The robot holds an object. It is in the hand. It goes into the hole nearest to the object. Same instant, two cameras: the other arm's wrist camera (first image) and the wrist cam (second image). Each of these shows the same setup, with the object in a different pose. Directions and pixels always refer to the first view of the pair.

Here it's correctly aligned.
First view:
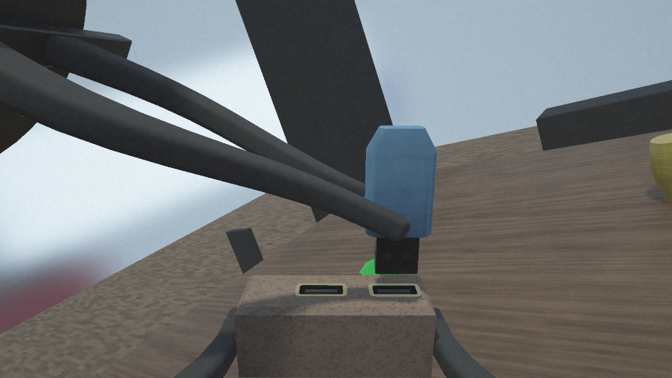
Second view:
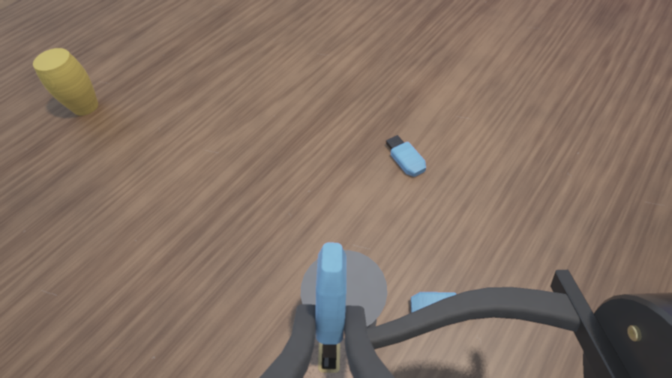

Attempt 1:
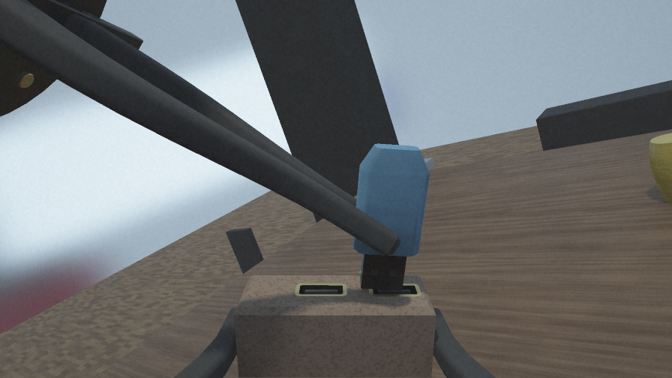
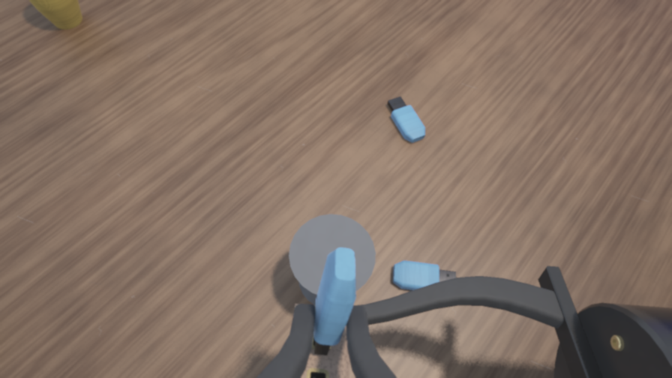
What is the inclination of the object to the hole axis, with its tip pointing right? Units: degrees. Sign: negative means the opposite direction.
-4
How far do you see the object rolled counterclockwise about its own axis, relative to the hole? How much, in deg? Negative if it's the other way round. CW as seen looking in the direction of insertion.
1
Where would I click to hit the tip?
(380,285)
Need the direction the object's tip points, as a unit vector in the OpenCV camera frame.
[-0.07, 0.95, 0.31]
